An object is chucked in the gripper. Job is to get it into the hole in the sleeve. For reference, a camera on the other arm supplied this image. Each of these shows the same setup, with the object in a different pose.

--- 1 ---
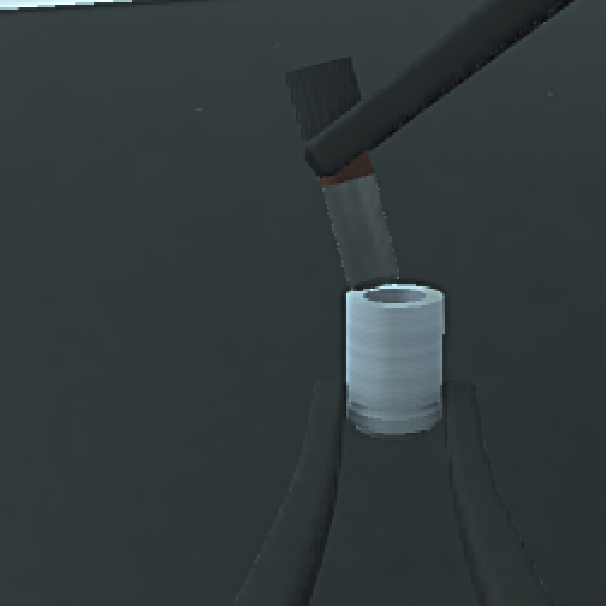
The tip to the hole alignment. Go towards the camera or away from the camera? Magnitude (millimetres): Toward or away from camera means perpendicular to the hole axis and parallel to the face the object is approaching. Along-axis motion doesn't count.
2.2 mm away

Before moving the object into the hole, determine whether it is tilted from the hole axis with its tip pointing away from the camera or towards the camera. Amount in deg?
0°

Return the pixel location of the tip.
(374, 282)

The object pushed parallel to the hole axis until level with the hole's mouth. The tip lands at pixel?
(374, 298)

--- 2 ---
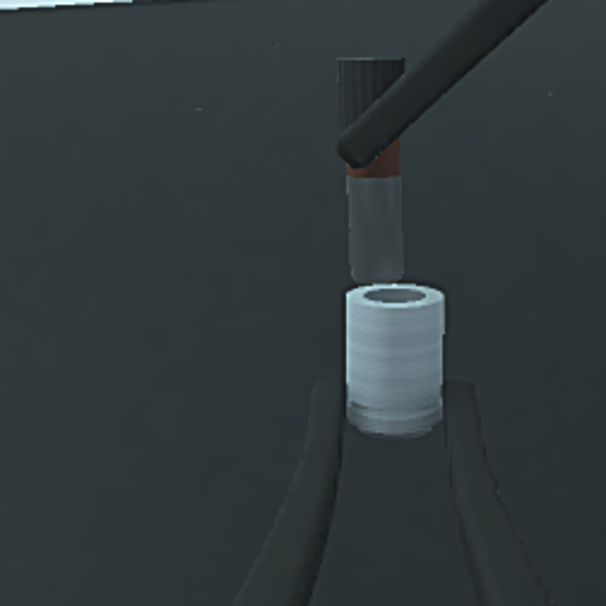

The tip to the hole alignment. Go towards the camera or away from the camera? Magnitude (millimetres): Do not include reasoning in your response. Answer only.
1.1 mm towards

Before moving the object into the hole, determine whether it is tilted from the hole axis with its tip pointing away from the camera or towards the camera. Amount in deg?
3° away

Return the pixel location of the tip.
(377, 278)

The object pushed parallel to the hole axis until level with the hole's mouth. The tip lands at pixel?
(377, 293)

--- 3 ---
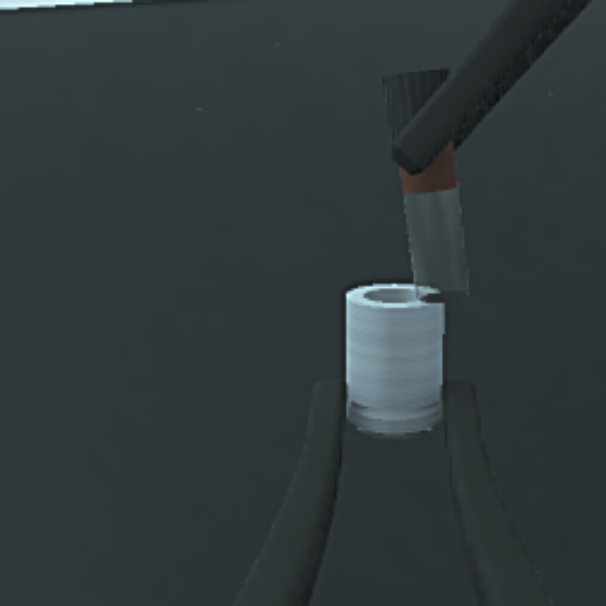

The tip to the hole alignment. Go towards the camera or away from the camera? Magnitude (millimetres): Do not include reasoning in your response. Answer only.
3.6 mm away

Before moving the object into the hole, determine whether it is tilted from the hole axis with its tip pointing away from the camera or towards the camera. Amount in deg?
1° towards

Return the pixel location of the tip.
(443, 296)

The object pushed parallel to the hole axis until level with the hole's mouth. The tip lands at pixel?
(443, 300)

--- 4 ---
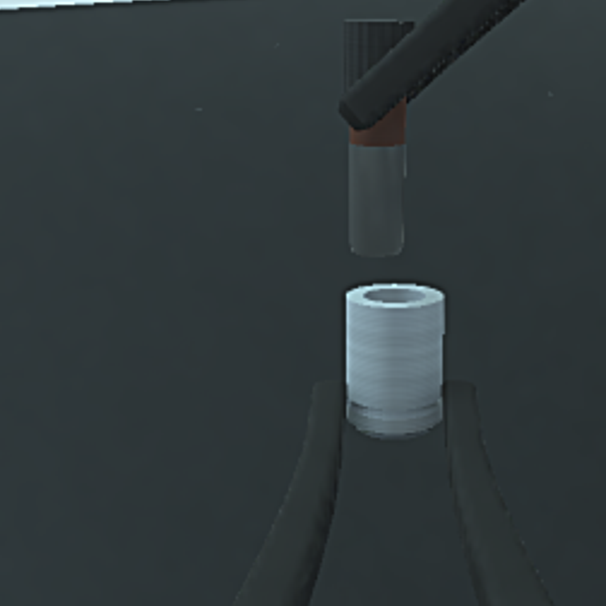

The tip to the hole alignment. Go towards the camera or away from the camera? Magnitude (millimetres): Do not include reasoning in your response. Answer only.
3.2 mm away

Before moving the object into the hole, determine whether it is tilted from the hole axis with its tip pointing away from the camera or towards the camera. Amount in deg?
5° away

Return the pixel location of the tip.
(376, 250)

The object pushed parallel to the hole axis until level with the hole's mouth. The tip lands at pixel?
(376, 299)

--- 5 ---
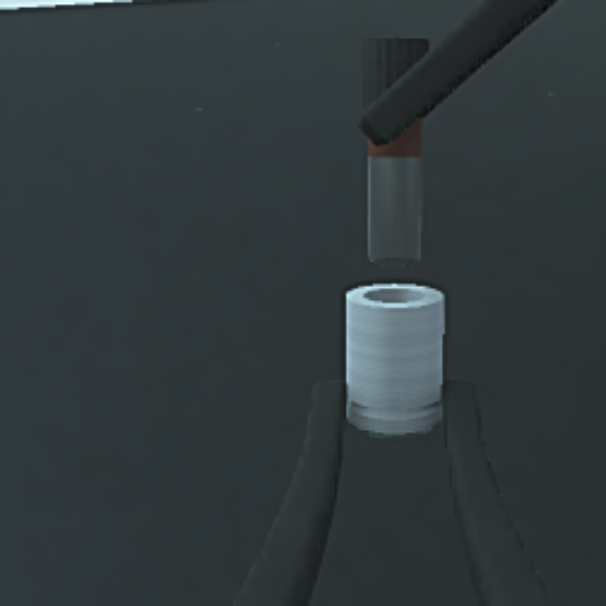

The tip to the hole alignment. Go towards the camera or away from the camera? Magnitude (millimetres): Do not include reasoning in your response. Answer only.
0.0 mm

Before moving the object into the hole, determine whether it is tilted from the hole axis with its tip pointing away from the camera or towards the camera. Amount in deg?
0°

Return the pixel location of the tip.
(394, 262)

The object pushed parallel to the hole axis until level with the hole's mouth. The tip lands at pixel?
(394, 295)

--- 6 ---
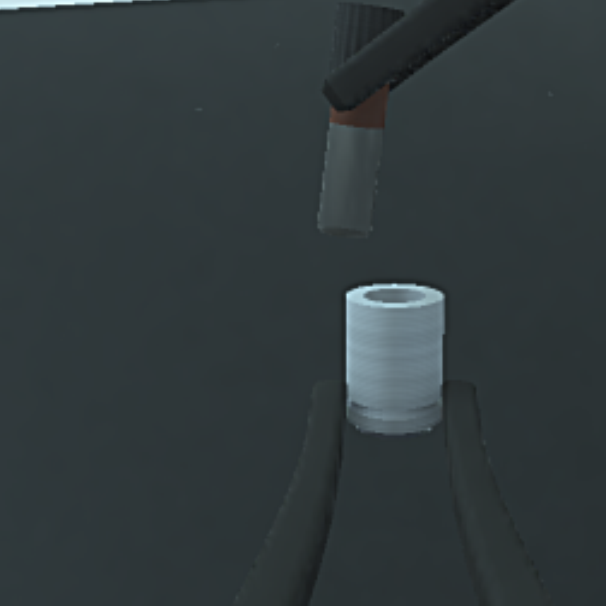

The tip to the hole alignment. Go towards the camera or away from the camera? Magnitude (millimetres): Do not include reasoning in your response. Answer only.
1.0 mm away

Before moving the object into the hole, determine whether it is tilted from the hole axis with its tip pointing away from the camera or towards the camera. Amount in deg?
1° away

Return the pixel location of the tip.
(343, 232)

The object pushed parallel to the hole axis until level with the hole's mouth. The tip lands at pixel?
(344, 296)
